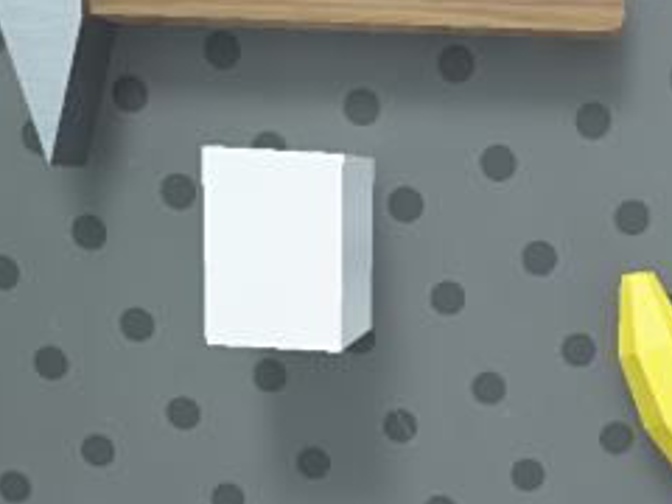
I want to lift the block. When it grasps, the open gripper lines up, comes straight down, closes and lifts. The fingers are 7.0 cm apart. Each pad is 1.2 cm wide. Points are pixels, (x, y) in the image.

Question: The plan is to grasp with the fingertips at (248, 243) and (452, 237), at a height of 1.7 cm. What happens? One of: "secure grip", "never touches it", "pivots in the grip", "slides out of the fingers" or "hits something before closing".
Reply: hits something before closing
